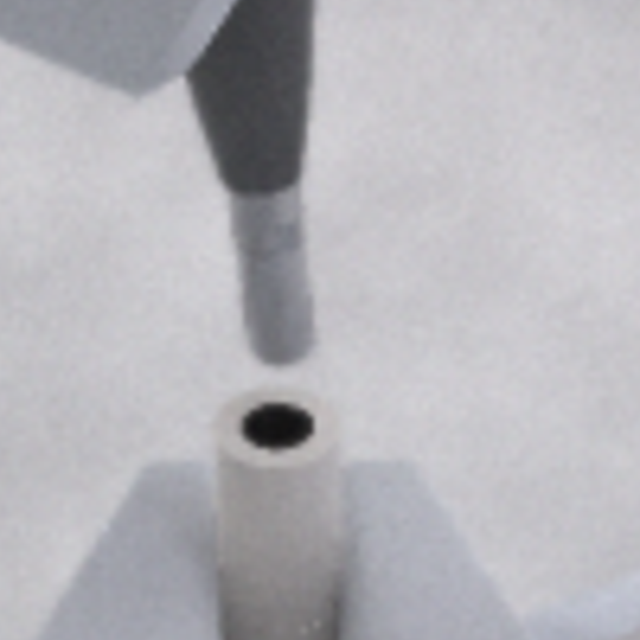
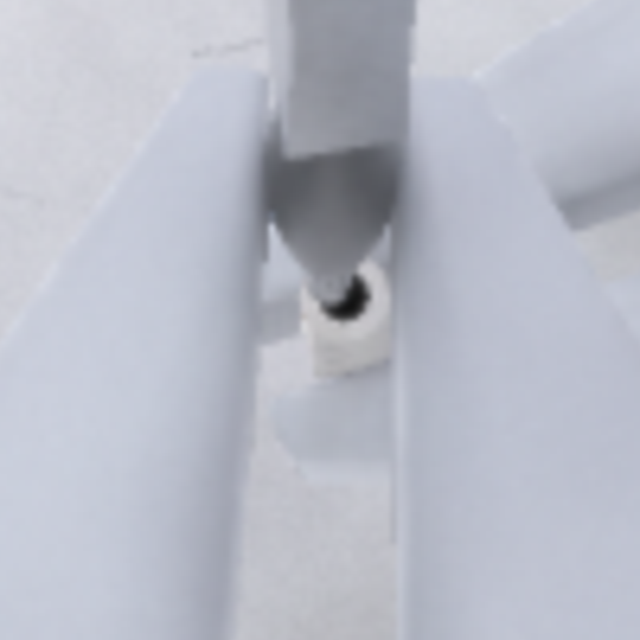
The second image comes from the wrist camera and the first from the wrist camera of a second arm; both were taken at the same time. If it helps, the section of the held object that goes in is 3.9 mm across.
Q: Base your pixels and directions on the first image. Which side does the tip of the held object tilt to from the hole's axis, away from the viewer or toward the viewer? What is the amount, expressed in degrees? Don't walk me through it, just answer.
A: Away, 1°
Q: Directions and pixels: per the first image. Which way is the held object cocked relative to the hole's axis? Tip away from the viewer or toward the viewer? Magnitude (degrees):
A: Away, 1°
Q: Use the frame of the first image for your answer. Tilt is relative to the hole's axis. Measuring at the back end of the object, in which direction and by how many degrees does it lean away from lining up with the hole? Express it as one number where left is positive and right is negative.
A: +5°
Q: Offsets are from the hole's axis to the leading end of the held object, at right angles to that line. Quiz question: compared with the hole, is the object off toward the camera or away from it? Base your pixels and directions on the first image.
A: Away from it
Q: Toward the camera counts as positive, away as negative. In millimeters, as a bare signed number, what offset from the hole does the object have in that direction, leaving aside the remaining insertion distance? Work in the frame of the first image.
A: -1.0
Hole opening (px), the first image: (277, 426)
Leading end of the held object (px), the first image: (282, 348)
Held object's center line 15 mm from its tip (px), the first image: (254, 114)
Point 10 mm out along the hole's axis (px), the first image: (274, 279)
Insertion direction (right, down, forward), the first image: [0.02, 0.84, 0.54]
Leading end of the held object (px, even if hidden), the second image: (328, 280)
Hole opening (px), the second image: (344, 295)
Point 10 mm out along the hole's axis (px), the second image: (339, 261)
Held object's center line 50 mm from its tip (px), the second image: (334, 90)
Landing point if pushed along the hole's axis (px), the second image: (330, 295)
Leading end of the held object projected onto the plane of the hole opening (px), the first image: (283, 414)
